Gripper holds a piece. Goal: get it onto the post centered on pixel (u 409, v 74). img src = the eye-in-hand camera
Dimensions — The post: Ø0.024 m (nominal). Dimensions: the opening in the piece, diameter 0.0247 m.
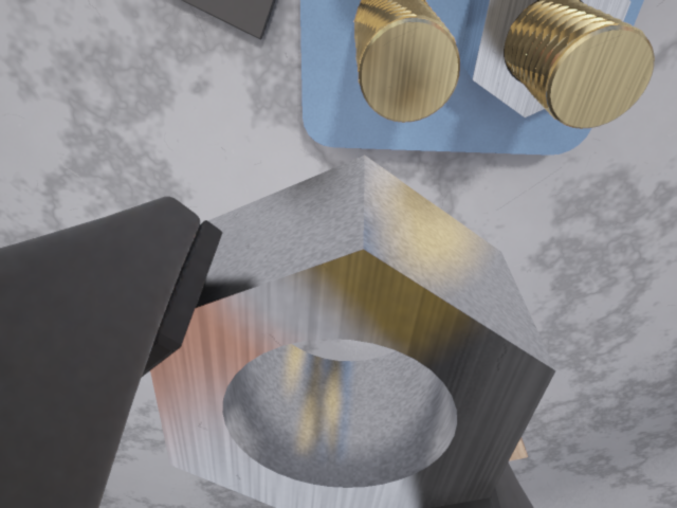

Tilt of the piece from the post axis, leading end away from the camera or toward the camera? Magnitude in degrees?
away, 6°
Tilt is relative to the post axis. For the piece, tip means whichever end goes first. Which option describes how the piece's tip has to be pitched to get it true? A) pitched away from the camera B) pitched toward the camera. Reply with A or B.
B
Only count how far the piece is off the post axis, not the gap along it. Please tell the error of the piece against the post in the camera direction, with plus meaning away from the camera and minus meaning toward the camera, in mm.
+10.6 mm
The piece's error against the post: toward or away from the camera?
Away
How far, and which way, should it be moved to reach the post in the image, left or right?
16.6 mm right
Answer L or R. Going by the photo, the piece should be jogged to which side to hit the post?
R
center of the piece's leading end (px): (346, 301)
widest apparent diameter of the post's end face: 102 px
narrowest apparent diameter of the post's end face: 92 px
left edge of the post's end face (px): (362, 84)
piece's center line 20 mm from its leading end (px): (338, 420)
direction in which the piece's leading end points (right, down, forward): [0.05, -0.55, 0.83]
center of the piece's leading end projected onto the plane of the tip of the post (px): (346, 131)
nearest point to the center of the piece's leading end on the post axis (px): (461, 224)
